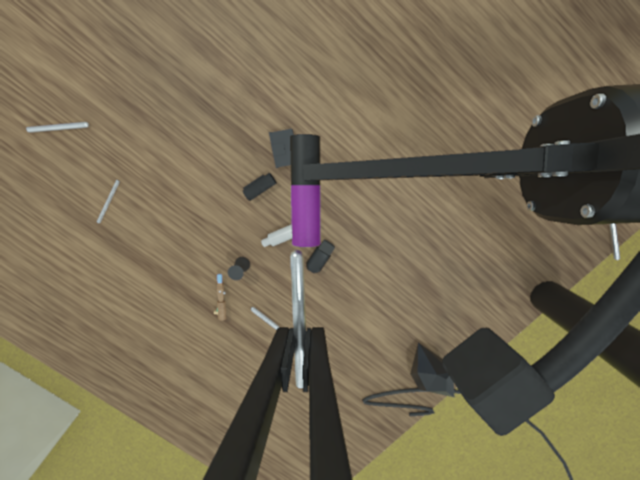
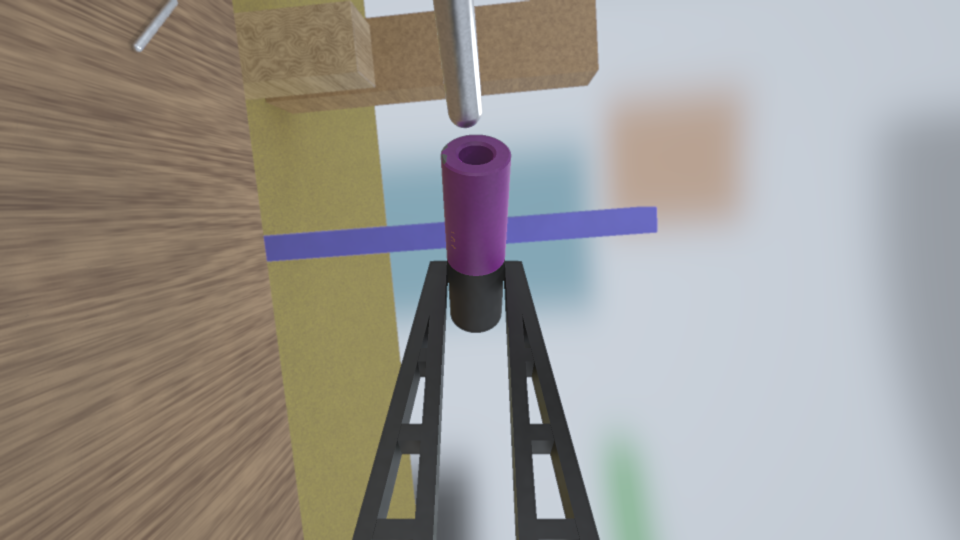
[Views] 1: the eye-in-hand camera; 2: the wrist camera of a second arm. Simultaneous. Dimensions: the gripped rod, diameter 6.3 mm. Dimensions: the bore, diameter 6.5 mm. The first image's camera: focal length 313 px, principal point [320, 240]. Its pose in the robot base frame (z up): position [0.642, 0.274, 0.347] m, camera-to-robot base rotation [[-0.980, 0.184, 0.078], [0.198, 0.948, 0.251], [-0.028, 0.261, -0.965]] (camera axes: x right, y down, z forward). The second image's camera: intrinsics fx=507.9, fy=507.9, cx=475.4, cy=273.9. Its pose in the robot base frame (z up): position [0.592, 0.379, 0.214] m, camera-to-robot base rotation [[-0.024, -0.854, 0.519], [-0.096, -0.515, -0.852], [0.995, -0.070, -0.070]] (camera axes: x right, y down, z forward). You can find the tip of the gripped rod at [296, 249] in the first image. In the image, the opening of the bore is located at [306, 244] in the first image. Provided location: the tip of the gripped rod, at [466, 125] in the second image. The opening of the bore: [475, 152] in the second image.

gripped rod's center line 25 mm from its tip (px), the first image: [298, 299]
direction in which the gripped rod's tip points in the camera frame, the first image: [-0.02, -0.97, -0.24]
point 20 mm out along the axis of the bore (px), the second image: [475, 42]
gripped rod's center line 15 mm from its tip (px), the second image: [457, 44]
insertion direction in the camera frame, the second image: [0.00, 0.67, 0.74]
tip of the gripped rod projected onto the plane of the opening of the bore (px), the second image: [466, 138]
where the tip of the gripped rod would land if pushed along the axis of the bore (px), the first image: [296, 243]

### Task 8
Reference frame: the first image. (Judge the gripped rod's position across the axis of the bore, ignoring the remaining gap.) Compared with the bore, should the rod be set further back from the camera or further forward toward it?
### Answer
Further forward

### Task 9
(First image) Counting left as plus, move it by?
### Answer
-4.5 mm

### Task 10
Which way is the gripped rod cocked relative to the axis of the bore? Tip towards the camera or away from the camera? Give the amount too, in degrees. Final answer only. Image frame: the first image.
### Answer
4.4° towards

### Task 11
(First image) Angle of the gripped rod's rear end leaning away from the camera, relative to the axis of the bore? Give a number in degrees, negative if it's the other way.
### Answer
4.4

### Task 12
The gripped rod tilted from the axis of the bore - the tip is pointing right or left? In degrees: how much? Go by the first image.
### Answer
1.2° left

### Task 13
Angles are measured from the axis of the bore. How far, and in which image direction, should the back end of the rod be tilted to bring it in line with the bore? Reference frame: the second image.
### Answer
4.5° to the right

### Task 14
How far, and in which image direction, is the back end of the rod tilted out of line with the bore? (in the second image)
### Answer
4.5° to the left

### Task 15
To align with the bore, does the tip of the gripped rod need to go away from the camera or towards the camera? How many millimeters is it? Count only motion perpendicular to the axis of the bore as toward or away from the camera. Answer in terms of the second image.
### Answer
4.6 mm towards
